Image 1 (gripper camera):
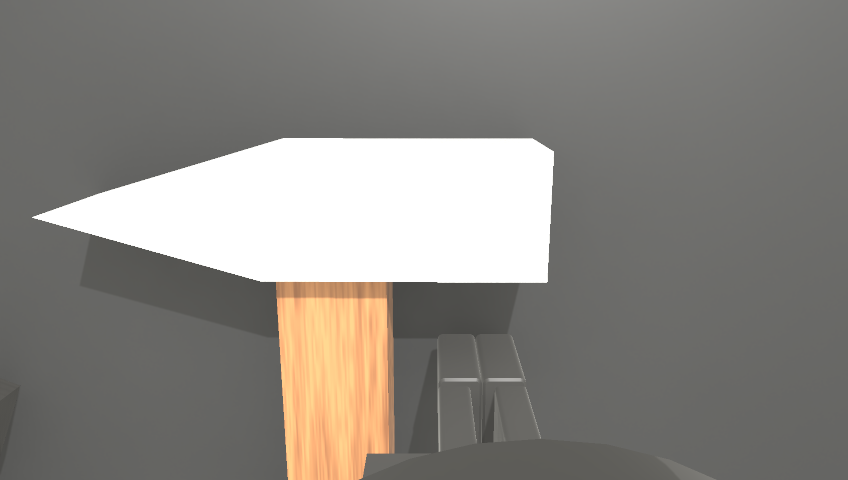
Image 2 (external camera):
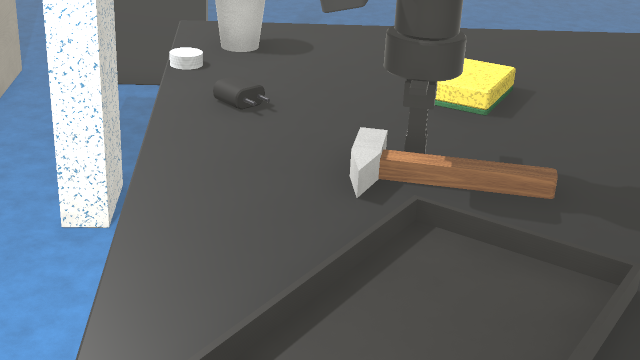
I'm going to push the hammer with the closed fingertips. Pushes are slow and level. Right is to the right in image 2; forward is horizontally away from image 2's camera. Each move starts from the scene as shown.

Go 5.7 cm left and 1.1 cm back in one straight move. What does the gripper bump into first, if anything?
The hammer

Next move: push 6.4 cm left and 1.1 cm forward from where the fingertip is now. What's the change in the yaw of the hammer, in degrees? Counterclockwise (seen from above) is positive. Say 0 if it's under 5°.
46

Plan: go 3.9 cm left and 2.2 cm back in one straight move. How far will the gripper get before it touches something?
About 1.8 cm

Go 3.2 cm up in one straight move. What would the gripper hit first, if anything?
Nothing

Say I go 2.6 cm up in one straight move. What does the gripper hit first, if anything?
Nothing

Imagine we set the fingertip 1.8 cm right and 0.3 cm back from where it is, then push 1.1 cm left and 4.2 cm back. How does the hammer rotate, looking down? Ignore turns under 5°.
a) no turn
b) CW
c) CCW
b
